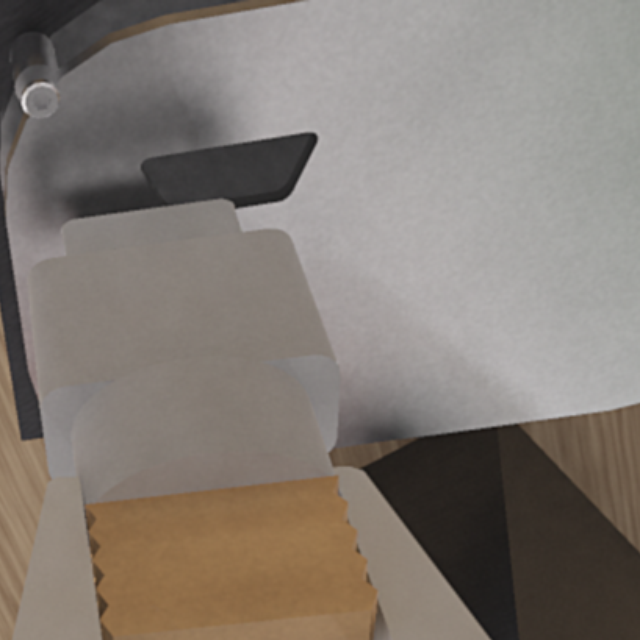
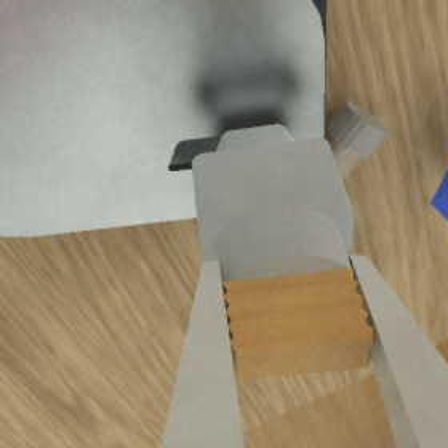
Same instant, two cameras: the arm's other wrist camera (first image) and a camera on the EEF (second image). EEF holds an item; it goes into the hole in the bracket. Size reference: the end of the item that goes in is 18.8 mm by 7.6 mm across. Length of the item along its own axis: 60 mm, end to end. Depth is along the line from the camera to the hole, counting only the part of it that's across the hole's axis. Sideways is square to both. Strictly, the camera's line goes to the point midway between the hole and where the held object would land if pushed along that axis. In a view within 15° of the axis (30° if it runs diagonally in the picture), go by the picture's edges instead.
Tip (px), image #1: (147, 237)
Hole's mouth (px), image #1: (229, 177)
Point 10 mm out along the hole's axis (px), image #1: (247, 223)
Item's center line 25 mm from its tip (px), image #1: (178, 375)
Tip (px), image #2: (254, 141)
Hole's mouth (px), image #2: (209, 152)
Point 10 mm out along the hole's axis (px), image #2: (211, 179)
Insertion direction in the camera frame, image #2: [0.03, -0.70, 0.72]
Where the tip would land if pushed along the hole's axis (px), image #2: (252, 132)
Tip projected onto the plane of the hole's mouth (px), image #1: (143, 221)
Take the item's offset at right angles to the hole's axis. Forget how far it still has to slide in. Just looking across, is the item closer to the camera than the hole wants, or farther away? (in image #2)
closer
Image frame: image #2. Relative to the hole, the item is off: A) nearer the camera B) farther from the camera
A
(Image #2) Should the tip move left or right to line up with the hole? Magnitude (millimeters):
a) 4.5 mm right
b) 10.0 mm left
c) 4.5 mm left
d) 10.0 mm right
b
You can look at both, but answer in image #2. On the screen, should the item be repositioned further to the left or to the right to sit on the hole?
It should be repositioned further to the left.
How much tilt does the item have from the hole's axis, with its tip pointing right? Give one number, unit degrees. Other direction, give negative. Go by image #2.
-1
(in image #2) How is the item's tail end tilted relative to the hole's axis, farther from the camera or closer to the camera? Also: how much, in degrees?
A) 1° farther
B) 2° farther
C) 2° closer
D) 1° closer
C
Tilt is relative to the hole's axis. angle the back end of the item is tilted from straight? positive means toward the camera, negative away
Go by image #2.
+2°
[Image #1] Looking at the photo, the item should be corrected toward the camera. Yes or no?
Yes
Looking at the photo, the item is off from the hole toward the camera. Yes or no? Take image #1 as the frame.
No
